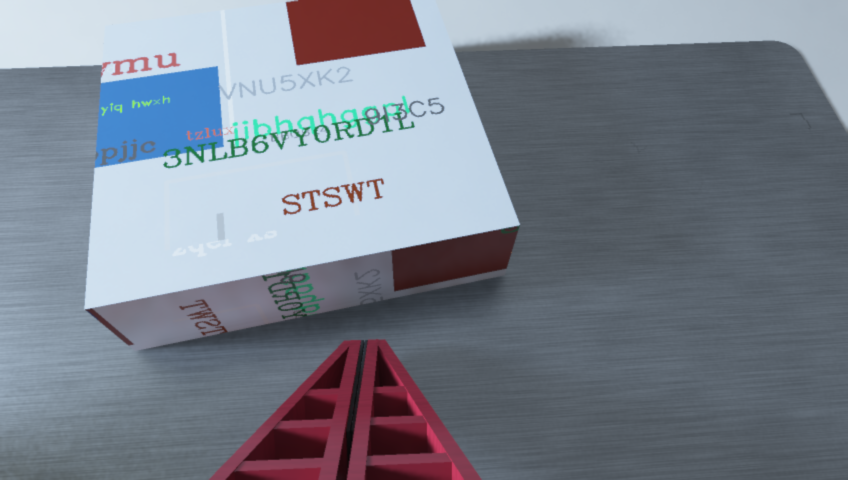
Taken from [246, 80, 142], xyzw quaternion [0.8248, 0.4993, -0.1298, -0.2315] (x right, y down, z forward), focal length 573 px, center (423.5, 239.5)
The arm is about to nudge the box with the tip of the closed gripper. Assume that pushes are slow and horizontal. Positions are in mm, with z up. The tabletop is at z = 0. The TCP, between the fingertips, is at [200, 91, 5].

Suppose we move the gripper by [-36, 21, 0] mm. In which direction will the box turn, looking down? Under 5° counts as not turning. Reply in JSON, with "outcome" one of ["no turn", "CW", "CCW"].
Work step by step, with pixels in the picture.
The push goes from [365, 363] to [379, 221].
In the picture, it goes mostly up.
The center of mass is at [298, 146]. Projected to the push's height, it's at [303, 164].
The push's line passes right of the center of mass.
Pushing up, right of the center of mass, turns it counterclockwise.
Answer: {"outcome": "CCW"}
